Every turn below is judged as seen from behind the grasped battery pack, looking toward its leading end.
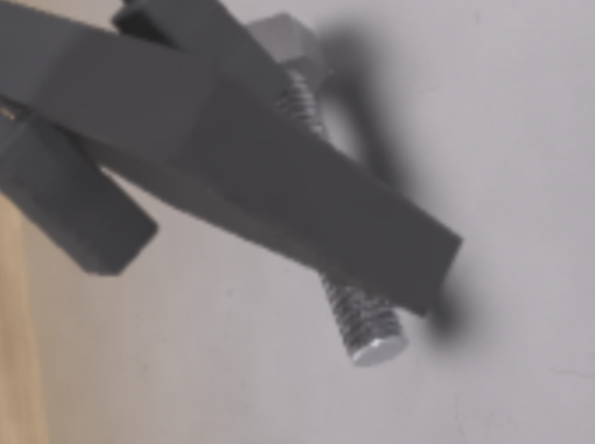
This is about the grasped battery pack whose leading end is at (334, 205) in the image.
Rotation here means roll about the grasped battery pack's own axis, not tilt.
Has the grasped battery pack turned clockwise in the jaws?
yes
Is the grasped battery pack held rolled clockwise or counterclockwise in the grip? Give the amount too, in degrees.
17° clockwise
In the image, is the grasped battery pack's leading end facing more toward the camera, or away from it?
toward
